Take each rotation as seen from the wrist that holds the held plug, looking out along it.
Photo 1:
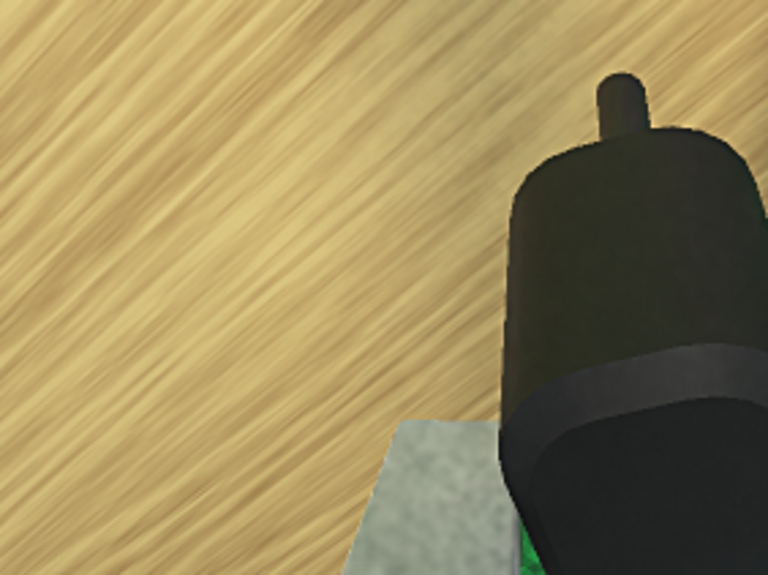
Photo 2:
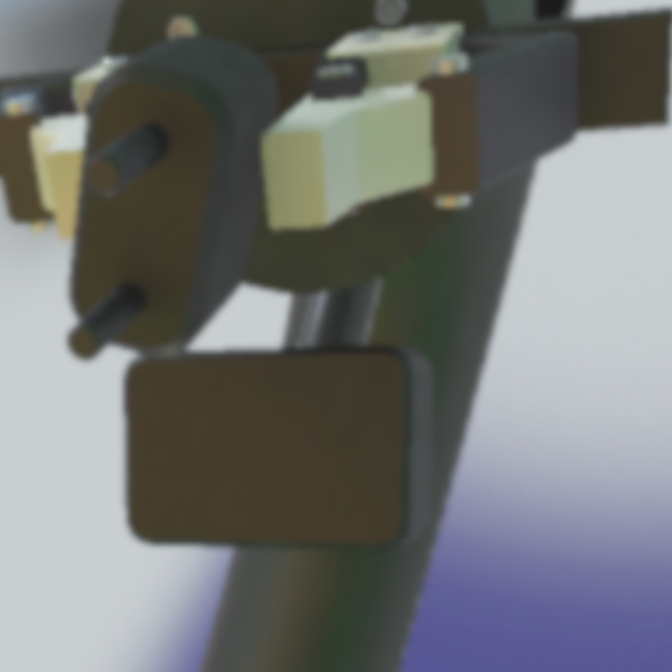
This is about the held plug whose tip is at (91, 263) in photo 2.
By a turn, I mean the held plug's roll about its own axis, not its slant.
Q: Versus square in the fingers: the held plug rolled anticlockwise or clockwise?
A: anticlockwise

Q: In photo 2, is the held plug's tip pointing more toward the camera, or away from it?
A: toward
